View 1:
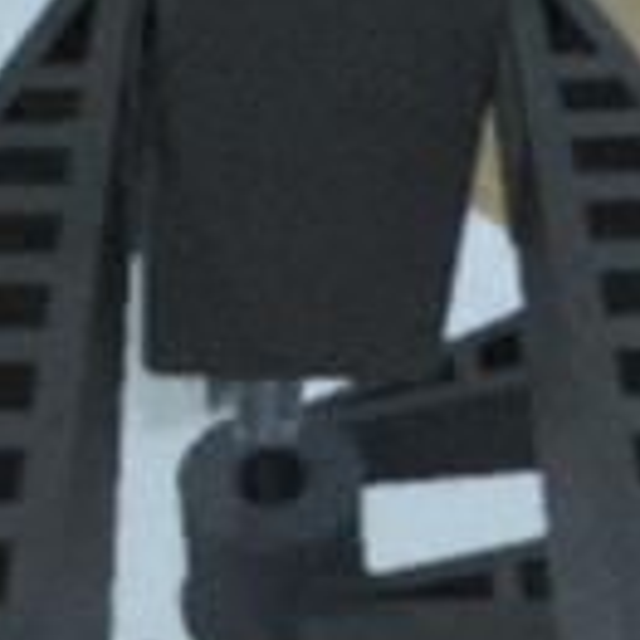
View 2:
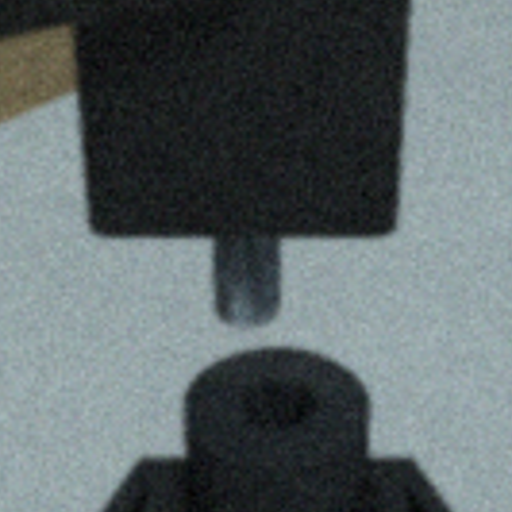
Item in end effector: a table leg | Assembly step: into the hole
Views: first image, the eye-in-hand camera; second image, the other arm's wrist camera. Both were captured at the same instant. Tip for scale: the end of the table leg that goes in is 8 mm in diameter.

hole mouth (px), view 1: [270, 475]
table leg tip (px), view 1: [266, 421]
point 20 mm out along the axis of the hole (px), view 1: [263, 364]
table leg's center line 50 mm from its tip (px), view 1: [307, 85]
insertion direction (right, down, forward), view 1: [-0.02, 0.83, 0.55]
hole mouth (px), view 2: [276, 401]
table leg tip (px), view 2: [247, 307]
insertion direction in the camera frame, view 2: [-0.02, 0.77, 0.64]
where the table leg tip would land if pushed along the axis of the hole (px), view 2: [248, 401]
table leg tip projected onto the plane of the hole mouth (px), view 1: [270, 497]

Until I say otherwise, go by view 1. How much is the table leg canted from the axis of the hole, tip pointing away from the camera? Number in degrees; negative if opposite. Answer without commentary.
0

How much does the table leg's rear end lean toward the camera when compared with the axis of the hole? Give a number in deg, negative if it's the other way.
0

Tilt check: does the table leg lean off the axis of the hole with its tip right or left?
left

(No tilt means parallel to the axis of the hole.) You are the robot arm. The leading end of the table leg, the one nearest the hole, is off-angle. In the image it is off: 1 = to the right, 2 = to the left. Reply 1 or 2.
2

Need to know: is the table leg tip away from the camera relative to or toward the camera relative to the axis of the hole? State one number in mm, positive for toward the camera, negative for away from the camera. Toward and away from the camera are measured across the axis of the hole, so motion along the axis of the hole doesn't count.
3.5

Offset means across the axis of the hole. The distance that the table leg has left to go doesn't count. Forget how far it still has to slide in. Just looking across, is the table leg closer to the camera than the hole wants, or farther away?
closer
